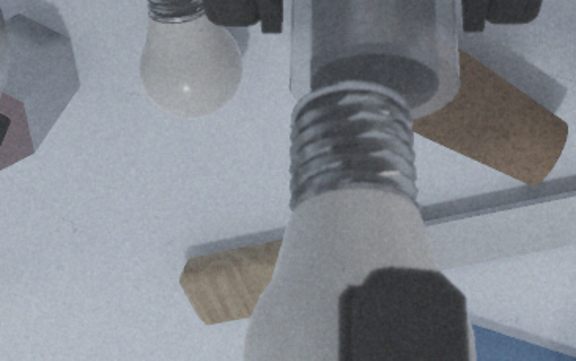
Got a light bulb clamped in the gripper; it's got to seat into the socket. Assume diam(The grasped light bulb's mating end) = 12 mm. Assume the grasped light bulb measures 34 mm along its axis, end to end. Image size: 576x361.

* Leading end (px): [350, 114]
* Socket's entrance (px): [374, 86]
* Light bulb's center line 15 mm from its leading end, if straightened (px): [351, 263]
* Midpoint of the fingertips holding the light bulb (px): [356, 330]
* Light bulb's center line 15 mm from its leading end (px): [355, 253]
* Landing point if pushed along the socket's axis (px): [350, 85]
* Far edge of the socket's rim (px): [374, 115]
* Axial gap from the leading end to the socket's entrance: 3.1 mm
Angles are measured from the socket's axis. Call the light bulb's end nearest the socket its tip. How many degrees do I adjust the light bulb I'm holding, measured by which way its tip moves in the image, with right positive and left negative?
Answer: 1.6°
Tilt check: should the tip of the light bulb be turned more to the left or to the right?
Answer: right
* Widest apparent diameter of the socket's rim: 129 px
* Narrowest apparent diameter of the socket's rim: 61 px
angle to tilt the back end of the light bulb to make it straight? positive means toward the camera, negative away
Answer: -8.1°
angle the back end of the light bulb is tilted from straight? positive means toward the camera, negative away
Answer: +8.1°
